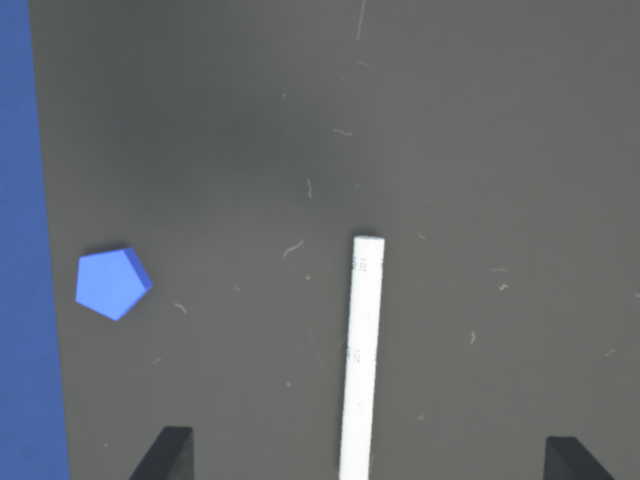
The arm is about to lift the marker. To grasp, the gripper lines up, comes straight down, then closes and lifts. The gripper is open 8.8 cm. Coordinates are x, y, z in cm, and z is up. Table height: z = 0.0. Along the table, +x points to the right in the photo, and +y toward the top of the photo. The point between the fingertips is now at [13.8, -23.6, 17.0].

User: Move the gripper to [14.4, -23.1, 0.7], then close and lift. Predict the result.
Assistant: It's held firmly, and lifts cleanly.
